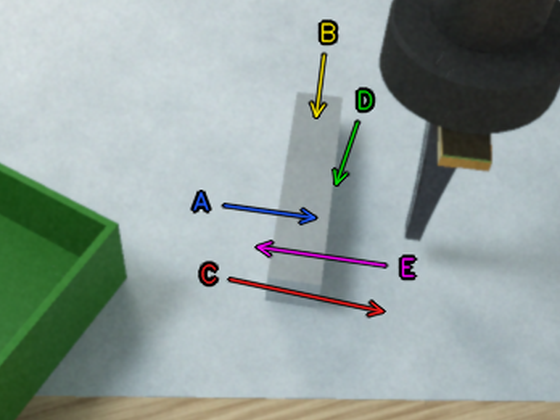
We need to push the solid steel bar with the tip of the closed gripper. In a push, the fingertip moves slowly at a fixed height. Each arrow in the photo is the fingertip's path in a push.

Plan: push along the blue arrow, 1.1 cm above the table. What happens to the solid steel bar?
It slides, and turns counterclockwise by about 20° (seen from above).
